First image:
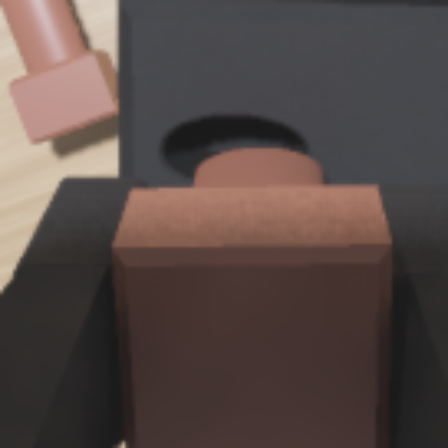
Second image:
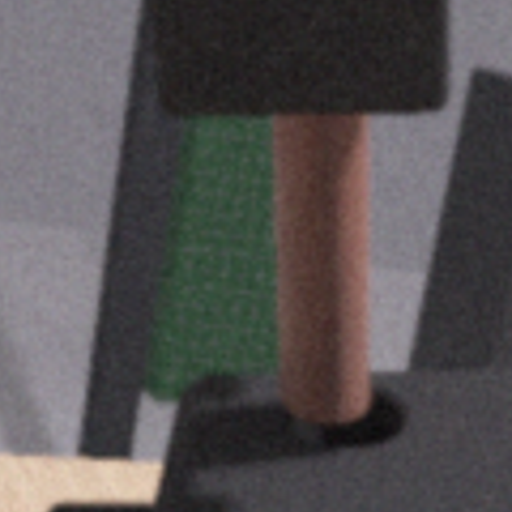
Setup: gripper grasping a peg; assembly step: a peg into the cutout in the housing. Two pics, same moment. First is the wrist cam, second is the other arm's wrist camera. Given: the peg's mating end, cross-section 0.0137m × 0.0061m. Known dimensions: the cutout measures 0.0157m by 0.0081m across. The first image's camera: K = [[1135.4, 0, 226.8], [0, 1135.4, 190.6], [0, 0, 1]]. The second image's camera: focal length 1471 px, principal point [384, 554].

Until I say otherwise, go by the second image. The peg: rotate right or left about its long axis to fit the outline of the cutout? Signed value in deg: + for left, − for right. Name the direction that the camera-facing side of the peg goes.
3

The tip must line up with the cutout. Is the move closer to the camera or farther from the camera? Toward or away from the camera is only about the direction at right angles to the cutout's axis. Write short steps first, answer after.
The second image: tip at [324, 399], cutout at [347, 412]
The first image: tip at [259, 173], cutout at [234, 153]
Let g be the gap along the axis, d the offset away from the second image's camera, and s the offset to the right in the second image
s ≈ -1.6 mm
In the second image it looks 0.9 mm out along the axis: 0.96 g + 0.29 d = 0.9
In the first image it looks 2.8 mm across the axis (right is positive): -1.0 d - 0.04 s = 2.8
Solving: g = 1.8 mm, d = -2.7 mm
So: Farther

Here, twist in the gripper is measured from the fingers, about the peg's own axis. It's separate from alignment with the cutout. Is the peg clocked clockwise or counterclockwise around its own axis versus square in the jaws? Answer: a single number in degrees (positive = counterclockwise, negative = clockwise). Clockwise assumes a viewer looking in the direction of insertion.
2
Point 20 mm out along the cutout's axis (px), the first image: [228, 218]
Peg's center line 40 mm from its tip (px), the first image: [254, 345]
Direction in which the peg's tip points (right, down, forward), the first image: [0.03, -0.33, 0.94]
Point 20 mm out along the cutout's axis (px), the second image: [344, 124]
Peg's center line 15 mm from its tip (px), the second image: [321, 179]
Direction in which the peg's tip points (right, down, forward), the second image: [0.00, 0.93, 0.38]
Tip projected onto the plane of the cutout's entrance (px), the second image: [324, 424]
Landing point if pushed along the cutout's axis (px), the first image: [259, 168]
